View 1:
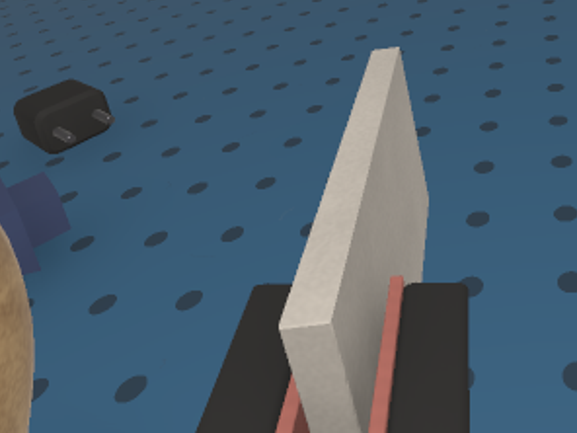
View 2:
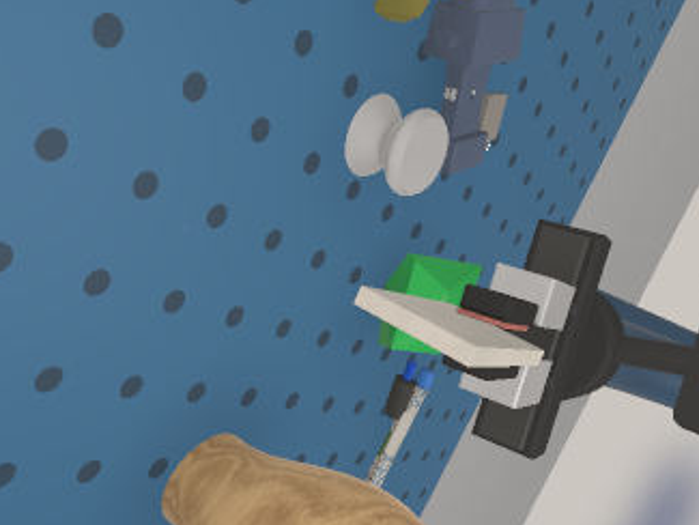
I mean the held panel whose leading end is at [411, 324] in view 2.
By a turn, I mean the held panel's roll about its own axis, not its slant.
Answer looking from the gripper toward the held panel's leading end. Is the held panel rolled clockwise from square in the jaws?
no
